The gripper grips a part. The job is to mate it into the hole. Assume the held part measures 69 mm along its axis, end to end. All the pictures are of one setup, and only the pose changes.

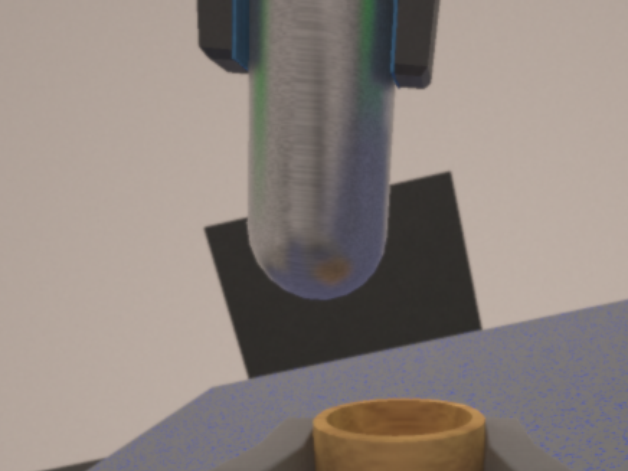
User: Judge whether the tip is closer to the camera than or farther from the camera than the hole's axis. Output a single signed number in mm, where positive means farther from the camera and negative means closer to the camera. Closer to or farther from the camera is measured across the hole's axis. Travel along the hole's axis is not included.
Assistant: 21.5

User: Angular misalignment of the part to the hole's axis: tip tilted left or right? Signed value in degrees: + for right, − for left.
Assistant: -5

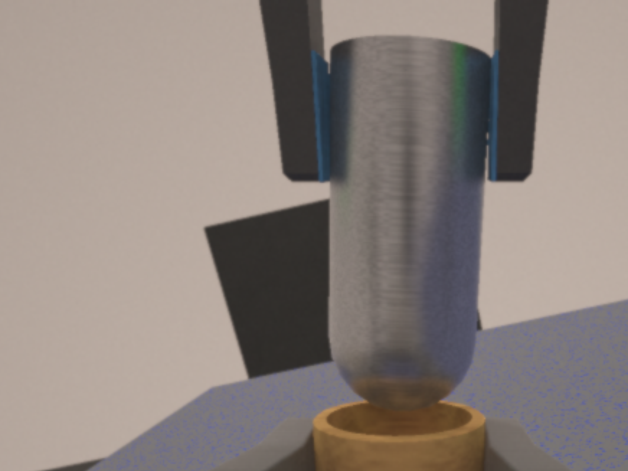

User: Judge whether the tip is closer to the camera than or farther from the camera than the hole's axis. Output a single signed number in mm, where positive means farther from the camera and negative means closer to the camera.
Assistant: 3.2

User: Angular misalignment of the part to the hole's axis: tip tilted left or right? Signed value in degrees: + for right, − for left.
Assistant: -3

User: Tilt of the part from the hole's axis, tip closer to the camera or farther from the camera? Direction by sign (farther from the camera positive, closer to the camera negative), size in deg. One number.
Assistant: 0

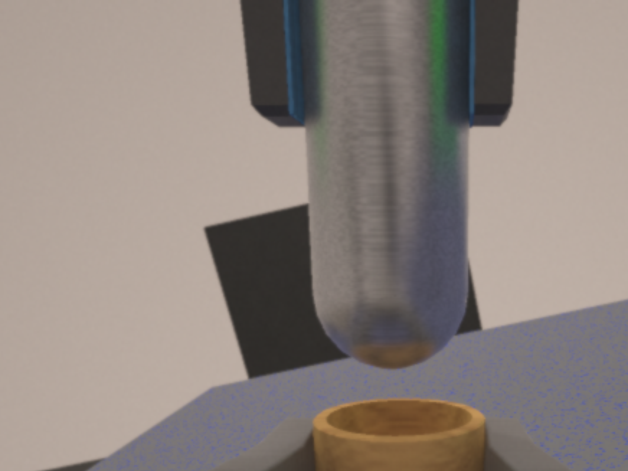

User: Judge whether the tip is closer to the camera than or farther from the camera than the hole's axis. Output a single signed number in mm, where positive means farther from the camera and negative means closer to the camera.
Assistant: -1.6

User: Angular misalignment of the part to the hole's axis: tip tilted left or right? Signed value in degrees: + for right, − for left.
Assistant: 0

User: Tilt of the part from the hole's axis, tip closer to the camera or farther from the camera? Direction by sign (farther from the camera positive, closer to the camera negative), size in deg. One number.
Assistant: 0

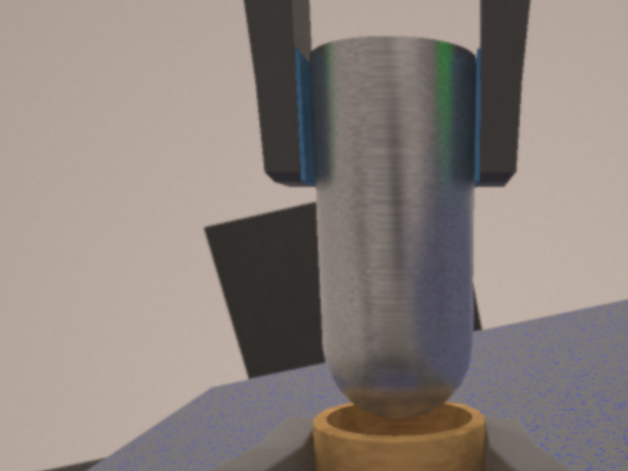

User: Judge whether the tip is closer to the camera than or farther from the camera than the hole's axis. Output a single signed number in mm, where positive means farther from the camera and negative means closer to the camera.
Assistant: 0.0

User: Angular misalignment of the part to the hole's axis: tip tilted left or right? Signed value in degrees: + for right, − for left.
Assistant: 0

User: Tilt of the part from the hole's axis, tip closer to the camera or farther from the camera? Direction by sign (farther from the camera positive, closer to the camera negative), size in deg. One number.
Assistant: 0

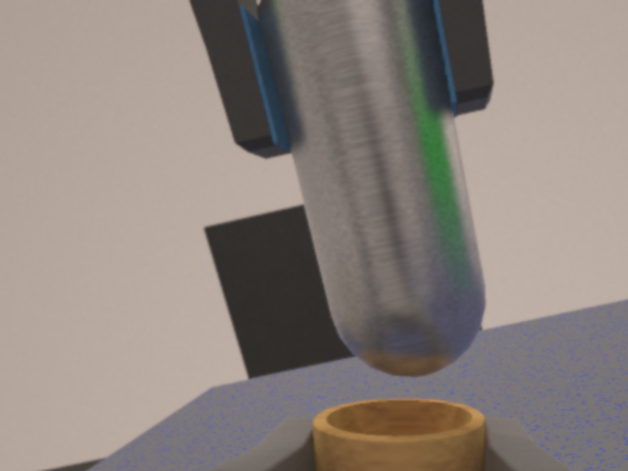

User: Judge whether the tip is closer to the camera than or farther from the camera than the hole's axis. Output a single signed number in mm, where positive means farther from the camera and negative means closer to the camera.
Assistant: -4.5

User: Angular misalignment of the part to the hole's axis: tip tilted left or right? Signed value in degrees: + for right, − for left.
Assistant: 12
